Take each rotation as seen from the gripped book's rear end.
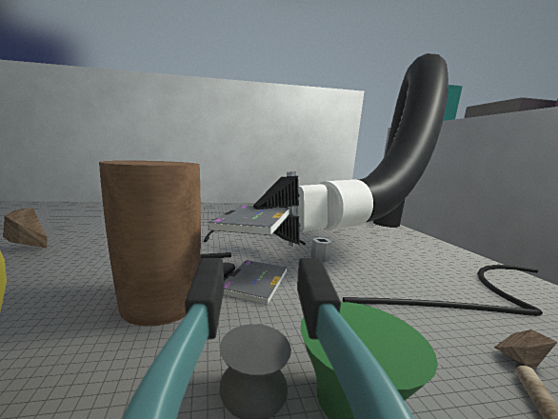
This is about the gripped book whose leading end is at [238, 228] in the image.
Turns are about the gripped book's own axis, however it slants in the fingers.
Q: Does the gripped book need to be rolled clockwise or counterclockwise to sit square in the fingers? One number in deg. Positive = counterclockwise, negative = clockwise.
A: -3.8
